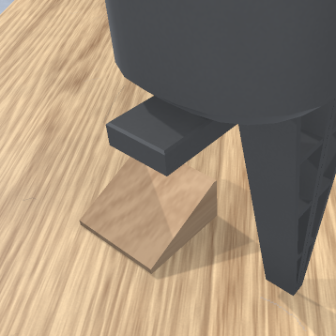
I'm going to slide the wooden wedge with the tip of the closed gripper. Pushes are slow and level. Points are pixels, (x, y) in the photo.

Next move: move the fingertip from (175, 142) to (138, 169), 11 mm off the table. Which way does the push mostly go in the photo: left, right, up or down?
left

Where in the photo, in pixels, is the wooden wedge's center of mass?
(156, 201)

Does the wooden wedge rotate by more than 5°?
Yes
